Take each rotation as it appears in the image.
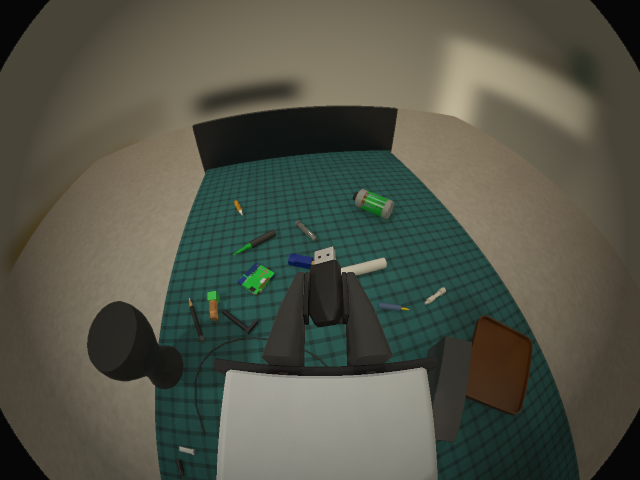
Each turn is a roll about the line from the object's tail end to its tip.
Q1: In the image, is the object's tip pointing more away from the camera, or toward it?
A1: Away
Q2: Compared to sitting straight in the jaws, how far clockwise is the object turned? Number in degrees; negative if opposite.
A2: -23
